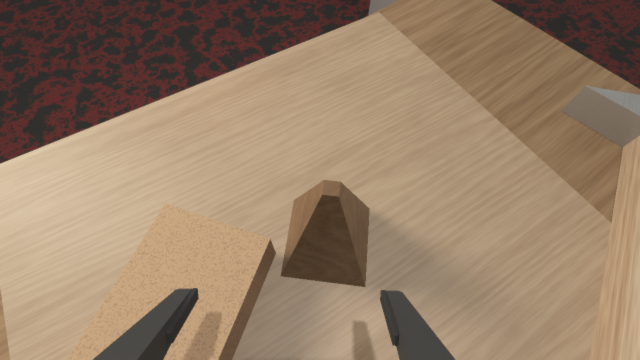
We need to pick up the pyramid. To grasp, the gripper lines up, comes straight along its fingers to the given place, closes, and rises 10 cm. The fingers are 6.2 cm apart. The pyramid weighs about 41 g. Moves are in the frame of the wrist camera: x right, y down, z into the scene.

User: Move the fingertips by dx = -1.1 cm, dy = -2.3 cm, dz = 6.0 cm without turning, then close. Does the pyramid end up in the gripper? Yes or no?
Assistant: No

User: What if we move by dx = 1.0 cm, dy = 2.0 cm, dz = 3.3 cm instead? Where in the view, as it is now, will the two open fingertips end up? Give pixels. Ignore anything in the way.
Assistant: [248, 312] and [388, 313]

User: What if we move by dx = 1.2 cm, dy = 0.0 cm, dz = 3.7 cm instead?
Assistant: [255, 264] and [392, 266]

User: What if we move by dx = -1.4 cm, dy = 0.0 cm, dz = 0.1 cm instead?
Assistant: [158, 291] and [337, 293]
